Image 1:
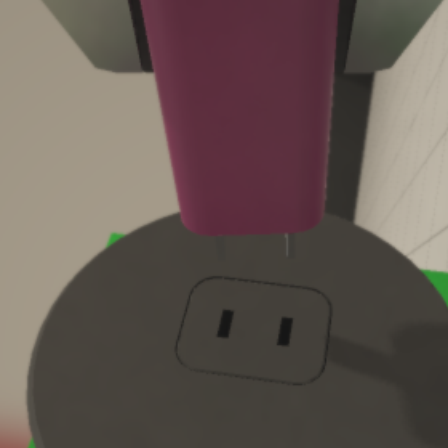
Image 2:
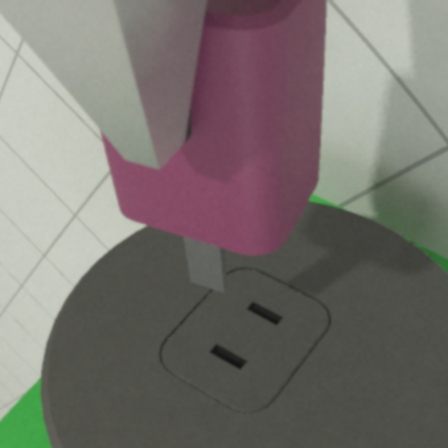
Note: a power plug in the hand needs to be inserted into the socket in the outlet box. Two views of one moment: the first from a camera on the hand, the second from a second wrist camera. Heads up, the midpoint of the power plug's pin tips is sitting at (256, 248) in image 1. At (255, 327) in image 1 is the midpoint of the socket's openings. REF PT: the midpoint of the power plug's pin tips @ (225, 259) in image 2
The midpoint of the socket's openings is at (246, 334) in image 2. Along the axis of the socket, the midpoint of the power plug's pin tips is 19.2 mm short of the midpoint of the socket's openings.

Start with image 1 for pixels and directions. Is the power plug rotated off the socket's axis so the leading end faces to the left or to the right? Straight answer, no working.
right

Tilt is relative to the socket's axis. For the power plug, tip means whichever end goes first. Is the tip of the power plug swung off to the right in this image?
Yes.

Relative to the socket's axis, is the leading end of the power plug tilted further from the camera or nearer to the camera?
nearer

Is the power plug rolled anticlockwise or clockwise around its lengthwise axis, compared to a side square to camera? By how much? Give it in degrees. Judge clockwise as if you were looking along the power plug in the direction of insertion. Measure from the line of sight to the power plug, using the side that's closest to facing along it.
2° clockwise

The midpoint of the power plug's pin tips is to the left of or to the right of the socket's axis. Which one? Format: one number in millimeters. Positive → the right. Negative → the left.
0

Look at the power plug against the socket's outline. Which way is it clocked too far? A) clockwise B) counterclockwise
B

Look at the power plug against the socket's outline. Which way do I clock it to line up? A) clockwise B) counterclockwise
A

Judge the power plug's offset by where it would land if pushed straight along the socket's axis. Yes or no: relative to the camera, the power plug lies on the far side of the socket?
Yes

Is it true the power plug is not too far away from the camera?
No
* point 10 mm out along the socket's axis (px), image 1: (254, 297)
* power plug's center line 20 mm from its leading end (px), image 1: (251, 158)
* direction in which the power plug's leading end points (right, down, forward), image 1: [0.05, 0.55, 0.83]
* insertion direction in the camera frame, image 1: [0.01, 0.53, 0.85]
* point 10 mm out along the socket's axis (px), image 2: (247, 302)
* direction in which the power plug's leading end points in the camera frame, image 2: [0.06, 0.50, 0.87]
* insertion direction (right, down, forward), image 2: [0.01, 0.51, 0.86]
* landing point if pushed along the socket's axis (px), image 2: (227, 325)
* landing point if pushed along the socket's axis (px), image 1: (256, 310)

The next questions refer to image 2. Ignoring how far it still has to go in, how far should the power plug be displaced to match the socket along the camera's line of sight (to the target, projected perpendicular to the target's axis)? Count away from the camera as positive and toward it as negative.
-2 mm

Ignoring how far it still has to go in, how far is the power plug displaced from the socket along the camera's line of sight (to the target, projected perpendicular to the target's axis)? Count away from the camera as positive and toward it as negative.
+2 mm
